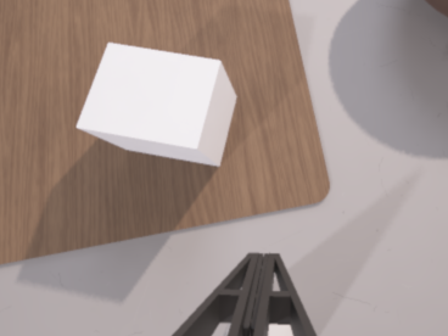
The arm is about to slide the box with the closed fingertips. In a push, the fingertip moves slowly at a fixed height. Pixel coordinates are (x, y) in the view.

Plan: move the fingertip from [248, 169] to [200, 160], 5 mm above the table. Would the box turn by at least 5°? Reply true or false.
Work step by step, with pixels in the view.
In the view, it goes mostly left.
The center of mass is at [168, 109]. Projected to the push's height, it's at [180, 120].
The push's line passes below the center of mass.
Pushing left, below the center of mass, turns it clockwise.
Answer: true
